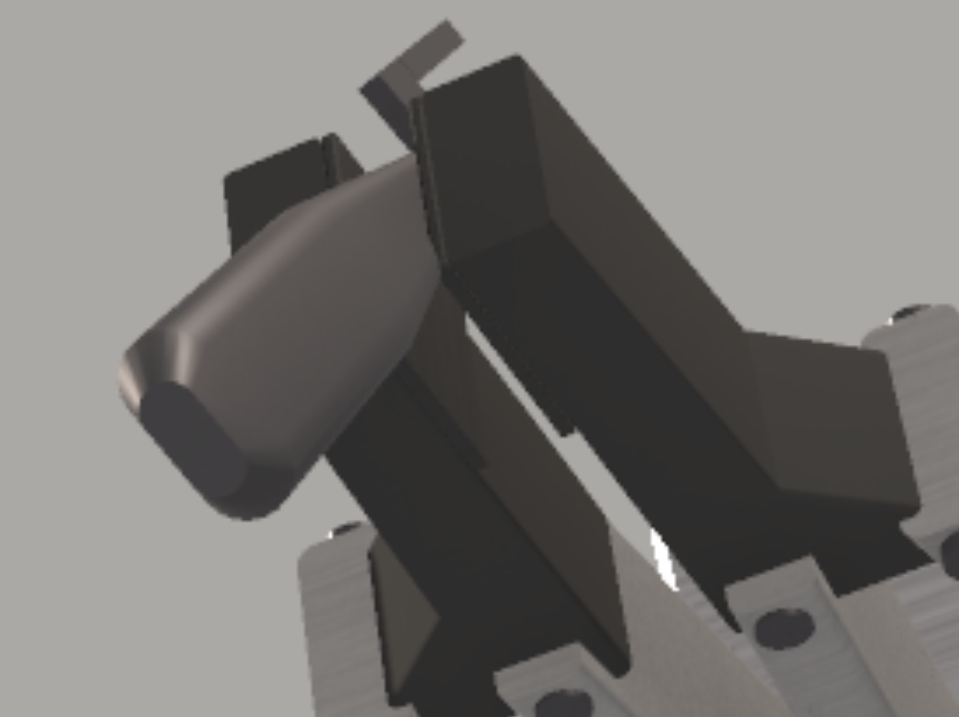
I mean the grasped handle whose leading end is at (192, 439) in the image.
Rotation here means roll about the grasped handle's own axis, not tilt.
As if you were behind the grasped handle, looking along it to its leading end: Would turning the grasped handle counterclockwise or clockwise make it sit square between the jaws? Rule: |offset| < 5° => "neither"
counterclockwise

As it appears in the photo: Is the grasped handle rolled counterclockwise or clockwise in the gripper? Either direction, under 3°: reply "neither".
counterclockwise
